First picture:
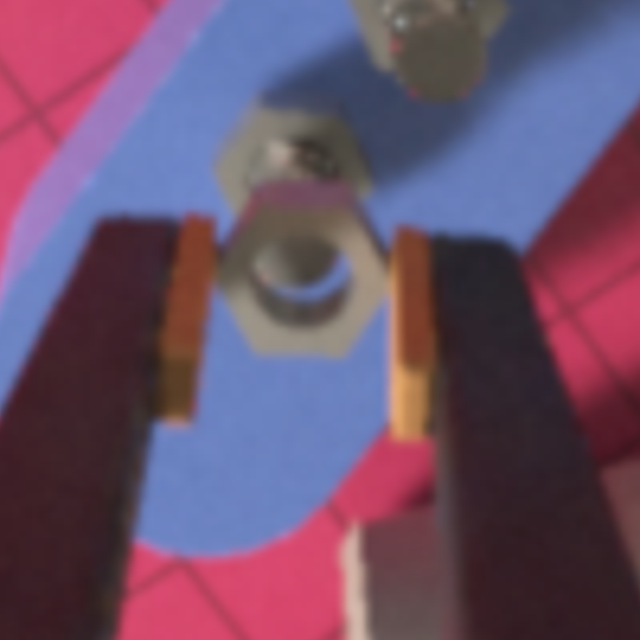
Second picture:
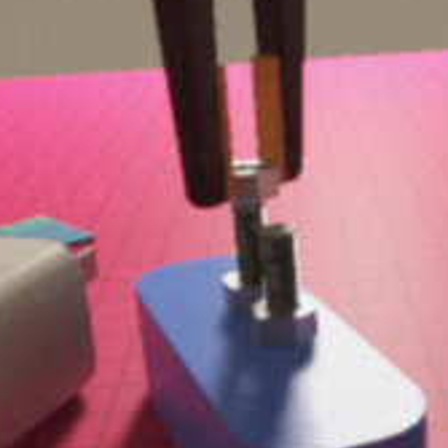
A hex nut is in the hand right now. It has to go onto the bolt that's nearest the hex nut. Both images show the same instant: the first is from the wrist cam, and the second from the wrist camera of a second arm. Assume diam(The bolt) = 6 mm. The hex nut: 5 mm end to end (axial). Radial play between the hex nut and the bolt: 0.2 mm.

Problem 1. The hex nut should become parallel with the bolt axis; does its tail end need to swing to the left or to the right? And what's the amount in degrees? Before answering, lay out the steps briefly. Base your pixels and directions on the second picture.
Leading end at (246, 197)
10 mm back along its center line: (242, 137)
If it were straight, that would be at (241, 138)
The difference has a component of 0.7 px to the right
At about 6.14 px/mm, that's 0.7 / 6.14 = 0.1 mm
Its tail end leans asin(0.1 / 10) = 1° that way, so its leading end points to the left
=> Left, 1 degree
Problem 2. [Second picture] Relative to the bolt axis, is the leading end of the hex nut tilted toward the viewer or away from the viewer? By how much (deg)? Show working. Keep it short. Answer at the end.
Leading end at (246, 197)
10 mm back along its center line: (242, 137)
If it were straight, that would be at (241, 138)
The difference has a component of 0.5 px away from the viewer
At about 1.29 px/mm, that's 0.5 / 1.29 = 0.4 mm
Its tail end leans asin(0.4 / 10) = 2° that way, so its leading end points toward the viewer
=> Toward, 2 degrees
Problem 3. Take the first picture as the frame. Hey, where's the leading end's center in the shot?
(304, 250)
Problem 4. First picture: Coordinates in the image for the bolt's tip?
(296, 249)
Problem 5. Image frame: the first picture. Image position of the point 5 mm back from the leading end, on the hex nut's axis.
(302, 281)
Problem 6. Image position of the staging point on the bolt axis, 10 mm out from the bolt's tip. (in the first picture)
(299, 309)
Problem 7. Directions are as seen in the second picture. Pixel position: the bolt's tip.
(247, 204)
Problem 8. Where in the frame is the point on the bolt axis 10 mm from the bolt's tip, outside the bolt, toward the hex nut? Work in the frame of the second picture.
(242, 145)
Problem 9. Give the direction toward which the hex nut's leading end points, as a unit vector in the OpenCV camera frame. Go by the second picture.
[0.05, 0.94, 0.33]
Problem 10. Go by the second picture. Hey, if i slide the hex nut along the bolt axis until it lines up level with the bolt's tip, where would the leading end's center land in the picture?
(247, 205)
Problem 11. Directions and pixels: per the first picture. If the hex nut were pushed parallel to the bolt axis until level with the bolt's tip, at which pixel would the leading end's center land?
(303, 243)
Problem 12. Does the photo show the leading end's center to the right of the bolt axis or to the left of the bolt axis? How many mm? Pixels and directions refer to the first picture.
Right, 0.5 mm
